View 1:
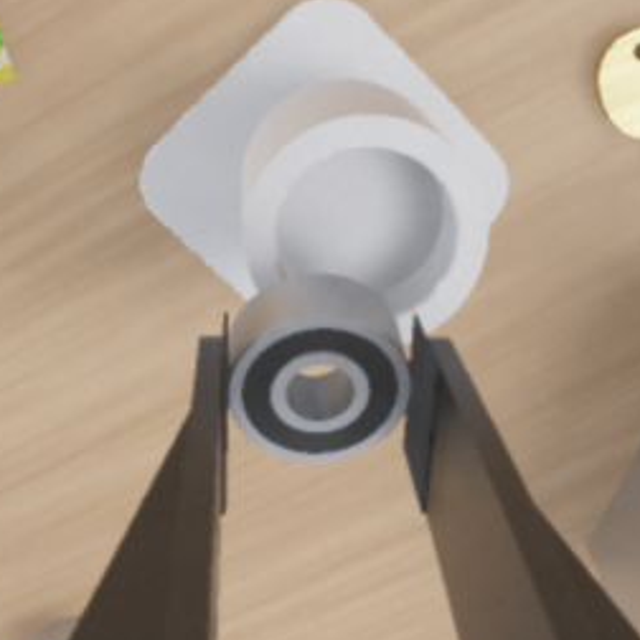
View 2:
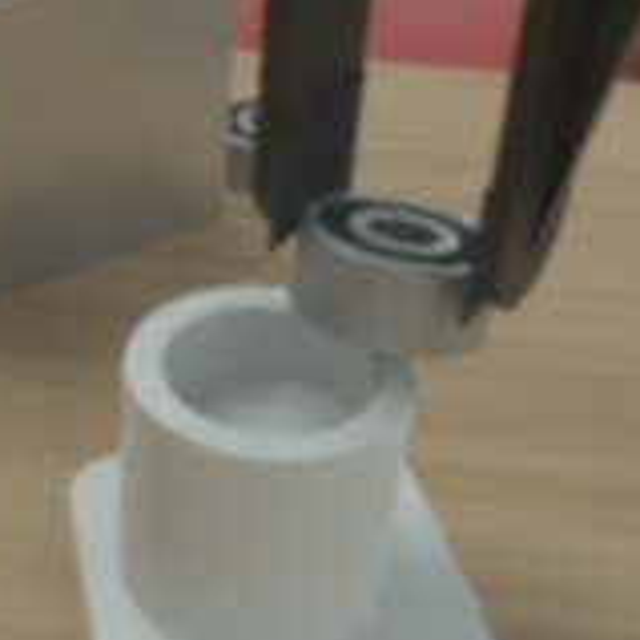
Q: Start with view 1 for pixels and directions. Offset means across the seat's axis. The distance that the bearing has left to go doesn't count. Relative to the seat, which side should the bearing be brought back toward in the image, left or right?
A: Right
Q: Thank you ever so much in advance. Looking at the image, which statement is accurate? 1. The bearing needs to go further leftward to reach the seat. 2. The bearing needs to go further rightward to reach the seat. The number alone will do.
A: 2
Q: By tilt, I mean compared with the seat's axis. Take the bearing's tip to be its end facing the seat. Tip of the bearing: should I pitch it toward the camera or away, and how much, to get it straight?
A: Away, 10°
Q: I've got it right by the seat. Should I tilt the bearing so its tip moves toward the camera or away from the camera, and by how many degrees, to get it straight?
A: Tip away from the camera, 10°
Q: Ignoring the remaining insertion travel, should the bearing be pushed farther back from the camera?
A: No.
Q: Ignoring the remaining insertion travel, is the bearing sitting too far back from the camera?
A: Yes.
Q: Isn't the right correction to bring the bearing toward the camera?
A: Yes
